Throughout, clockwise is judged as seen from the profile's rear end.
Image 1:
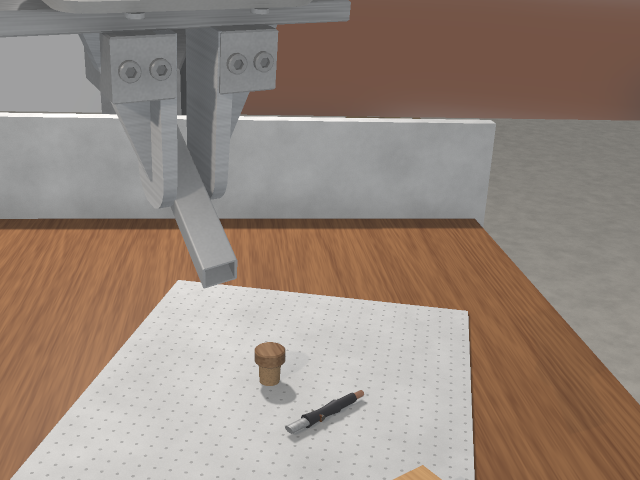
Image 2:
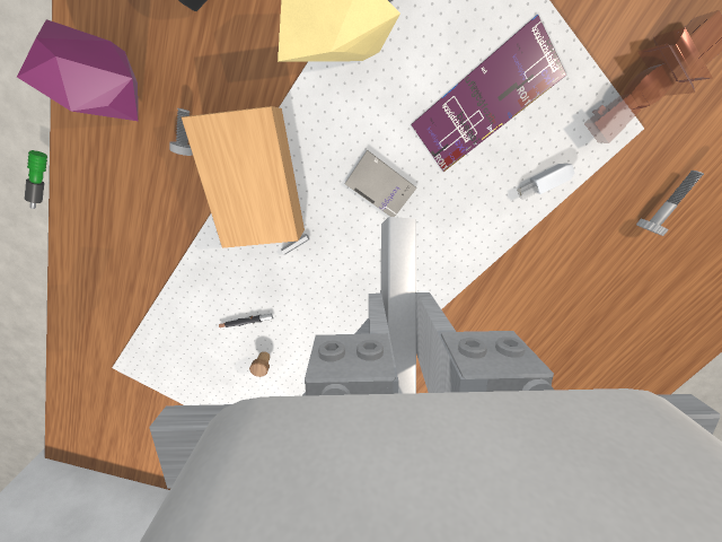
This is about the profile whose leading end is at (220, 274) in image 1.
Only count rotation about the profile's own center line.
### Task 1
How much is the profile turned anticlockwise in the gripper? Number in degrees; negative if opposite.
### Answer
-12
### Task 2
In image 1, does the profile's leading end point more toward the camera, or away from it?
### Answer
toward
